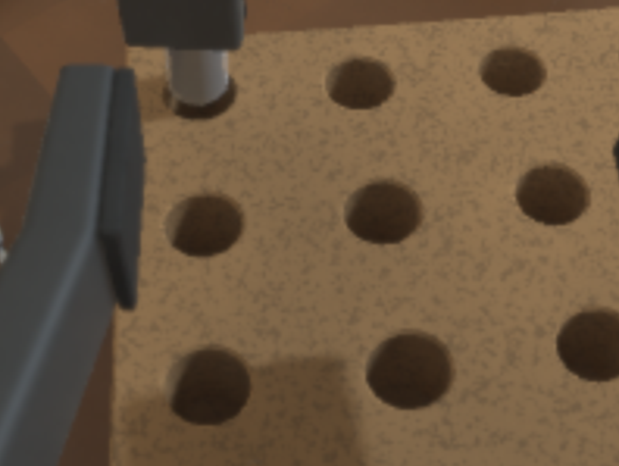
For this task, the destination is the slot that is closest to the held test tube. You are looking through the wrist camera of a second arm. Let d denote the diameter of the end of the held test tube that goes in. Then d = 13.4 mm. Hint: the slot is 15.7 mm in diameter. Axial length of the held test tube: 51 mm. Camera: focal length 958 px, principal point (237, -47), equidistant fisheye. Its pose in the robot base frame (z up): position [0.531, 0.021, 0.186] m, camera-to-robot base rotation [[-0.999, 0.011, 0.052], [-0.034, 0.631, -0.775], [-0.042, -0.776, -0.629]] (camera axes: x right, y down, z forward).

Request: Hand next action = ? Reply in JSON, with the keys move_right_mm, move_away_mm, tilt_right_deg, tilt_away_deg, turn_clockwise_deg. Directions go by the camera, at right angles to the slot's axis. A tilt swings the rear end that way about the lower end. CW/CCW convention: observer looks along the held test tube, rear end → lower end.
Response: {"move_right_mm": 0.1, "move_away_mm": -0.1, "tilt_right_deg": 0, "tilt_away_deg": 0, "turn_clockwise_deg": 0}
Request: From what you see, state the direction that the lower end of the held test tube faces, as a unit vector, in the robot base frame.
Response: [0.01, 0.00, -1.00]
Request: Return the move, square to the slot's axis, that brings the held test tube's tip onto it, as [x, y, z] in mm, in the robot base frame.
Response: [-0.1, 0.0, 0.0]
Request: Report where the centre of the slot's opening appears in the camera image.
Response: (199, 92)
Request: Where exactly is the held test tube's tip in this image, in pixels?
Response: (198, 85)
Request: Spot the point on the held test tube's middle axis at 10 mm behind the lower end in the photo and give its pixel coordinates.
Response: (195, 54)
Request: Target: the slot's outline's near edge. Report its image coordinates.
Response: (202, 117)
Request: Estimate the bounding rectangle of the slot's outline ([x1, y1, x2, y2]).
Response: [165, 67, 234, 118]
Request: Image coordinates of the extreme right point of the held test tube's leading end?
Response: (224, 82)
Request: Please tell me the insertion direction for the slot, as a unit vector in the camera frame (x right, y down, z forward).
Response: [0.04, 0.78, 0.63]
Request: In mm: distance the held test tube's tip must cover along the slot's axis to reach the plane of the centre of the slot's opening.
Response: 2 mm
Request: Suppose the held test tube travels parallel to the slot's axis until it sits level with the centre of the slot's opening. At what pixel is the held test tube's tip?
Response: (199, 92)
